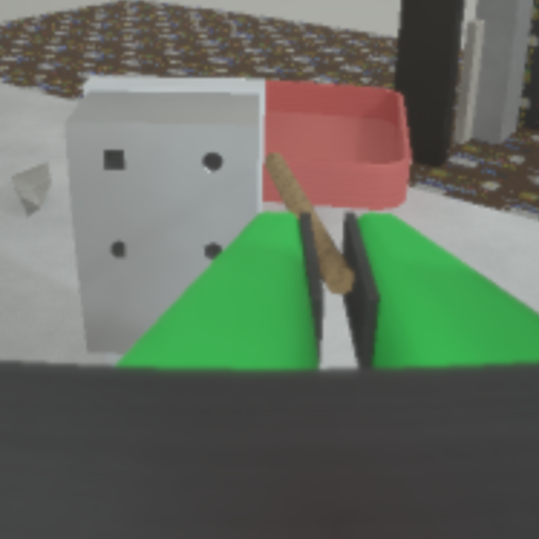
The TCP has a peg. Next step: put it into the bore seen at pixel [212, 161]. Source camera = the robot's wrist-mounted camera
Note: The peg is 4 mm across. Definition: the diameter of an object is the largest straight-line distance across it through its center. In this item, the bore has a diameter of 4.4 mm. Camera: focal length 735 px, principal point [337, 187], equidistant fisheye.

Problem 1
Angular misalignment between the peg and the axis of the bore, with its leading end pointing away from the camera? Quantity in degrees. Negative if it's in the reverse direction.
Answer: 6
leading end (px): [274, 161]
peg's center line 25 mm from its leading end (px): [294, 198]
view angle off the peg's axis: 17 degrees
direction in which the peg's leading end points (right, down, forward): [-0.22, -0.29, 0.93]
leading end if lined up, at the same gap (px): [211, 169]
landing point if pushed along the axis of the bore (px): [273, 154]
